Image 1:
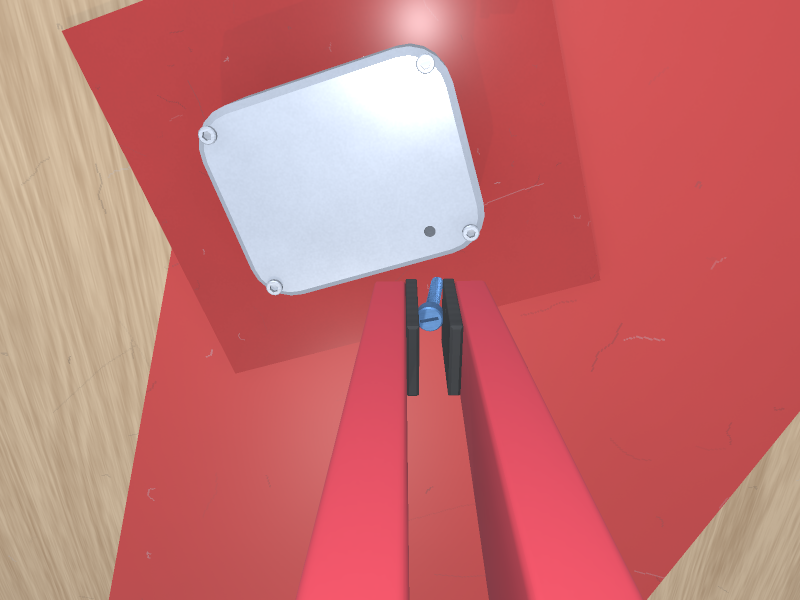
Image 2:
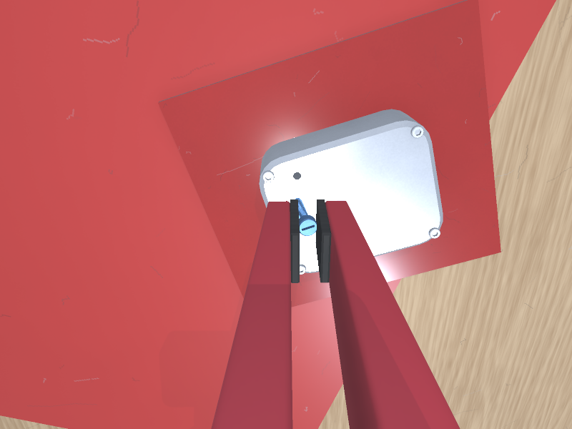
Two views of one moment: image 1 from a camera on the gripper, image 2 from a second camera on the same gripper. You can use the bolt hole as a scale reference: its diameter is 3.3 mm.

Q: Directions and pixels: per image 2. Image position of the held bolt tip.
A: [297, 201]
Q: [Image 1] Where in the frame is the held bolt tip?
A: [437, 282]
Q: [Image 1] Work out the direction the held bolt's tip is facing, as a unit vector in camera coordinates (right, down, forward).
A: [0.15, -0.44, 0.89]
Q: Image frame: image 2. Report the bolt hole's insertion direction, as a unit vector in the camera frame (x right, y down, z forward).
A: [-0.02, -0.43, 0.90]
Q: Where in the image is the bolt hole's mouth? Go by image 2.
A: [297, 175]
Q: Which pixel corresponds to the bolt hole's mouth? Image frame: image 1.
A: [429, 231]
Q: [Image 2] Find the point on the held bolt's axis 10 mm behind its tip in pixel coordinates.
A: [302, 214]
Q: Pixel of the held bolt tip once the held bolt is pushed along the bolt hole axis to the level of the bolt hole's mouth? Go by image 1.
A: [434, 238]
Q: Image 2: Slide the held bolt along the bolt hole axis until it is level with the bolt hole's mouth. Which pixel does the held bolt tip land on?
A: [293, 170]
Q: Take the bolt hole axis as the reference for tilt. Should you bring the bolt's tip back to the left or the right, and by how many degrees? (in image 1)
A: The left, 6.6°
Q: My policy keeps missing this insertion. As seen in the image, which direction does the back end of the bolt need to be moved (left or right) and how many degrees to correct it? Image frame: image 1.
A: Right, 6.6 degrees
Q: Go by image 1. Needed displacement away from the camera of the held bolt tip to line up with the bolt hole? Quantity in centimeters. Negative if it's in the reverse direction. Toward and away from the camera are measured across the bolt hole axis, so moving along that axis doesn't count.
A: -0.2
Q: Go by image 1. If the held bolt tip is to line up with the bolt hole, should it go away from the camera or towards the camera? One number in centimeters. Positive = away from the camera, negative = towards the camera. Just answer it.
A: -0.2
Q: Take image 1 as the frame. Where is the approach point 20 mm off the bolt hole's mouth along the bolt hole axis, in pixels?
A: [431, 257]
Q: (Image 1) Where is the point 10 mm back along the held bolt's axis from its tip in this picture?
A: [433, 300]
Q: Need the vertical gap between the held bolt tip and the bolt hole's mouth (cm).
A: 3.0
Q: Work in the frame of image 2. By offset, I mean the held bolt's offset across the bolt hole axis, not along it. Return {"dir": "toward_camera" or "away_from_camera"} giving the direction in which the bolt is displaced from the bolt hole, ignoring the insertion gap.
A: {"dir": "toward_camera"}
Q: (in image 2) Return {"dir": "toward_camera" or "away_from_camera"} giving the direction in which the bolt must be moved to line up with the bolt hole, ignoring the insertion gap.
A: {"dir": "away_from_camera"}
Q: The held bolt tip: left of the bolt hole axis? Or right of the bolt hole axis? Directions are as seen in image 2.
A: Left
